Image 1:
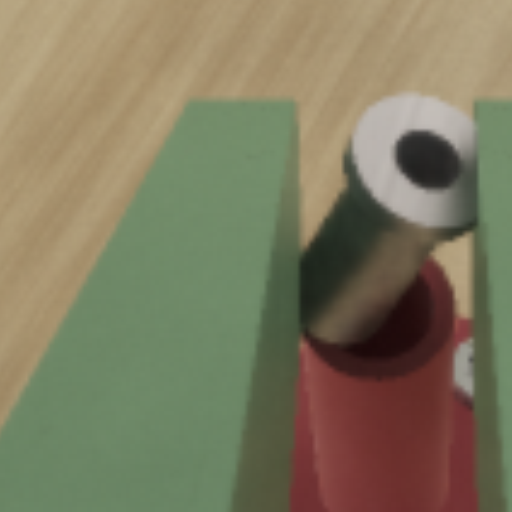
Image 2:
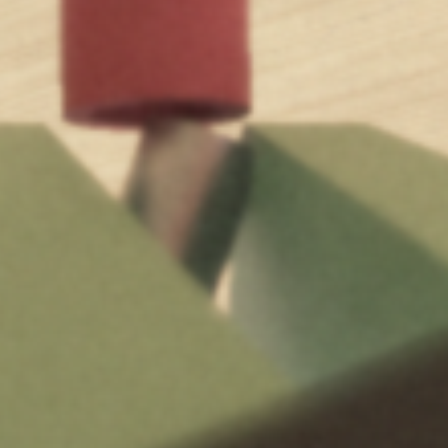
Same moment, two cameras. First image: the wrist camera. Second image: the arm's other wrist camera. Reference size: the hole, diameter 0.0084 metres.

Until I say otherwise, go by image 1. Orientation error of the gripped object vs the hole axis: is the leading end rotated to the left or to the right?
left
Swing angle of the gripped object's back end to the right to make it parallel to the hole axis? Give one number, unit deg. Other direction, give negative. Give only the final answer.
-20
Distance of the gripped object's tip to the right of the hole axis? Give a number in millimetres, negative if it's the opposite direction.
-3
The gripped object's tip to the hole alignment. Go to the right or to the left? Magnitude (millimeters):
3 mm right
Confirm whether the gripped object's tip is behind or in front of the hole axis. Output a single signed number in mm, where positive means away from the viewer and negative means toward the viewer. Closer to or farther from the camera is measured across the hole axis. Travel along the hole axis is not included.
0
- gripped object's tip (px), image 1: (336, 297)
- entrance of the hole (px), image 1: (377, 307)
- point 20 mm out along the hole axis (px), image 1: (371, 166)
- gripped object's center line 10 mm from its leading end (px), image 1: (382, 227)
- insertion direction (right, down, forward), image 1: [0.00, 0.55, 0.84]
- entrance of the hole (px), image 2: (156, 115)
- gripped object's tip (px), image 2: (204, 138)
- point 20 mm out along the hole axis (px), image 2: (165, 446)
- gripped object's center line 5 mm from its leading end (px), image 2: (177, 216)
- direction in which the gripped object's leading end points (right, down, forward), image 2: [0.34, -0.93, 0.09]
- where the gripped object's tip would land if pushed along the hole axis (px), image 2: (203, 115)
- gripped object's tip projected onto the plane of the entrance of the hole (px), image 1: (337, 306)
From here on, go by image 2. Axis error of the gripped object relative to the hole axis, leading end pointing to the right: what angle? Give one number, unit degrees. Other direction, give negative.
+20
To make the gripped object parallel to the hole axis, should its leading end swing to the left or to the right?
left
